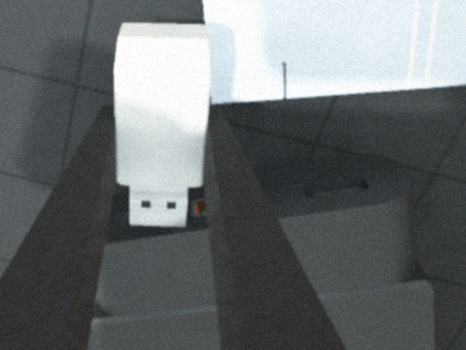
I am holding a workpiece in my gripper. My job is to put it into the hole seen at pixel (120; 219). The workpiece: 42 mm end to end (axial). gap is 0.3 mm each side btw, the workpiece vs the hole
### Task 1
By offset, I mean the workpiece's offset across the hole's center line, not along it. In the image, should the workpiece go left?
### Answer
Yes
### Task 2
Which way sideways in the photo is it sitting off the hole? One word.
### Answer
right
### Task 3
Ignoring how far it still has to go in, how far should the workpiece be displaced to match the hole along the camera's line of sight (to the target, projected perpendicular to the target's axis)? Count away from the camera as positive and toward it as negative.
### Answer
+7.6 mm
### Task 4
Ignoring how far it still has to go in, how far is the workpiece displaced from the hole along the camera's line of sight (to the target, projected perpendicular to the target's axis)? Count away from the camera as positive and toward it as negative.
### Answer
-7.6 mm
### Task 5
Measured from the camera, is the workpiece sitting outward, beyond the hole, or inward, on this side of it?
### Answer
Inward
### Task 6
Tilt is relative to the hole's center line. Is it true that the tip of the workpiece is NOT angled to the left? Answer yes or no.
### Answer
no
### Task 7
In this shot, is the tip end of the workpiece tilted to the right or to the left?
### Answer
It's tilted to the left.
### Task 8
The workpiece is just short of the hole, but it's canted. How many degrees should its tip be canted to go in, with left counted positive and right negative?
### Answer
-14°
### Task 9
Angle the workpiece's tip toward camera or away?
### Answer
toward
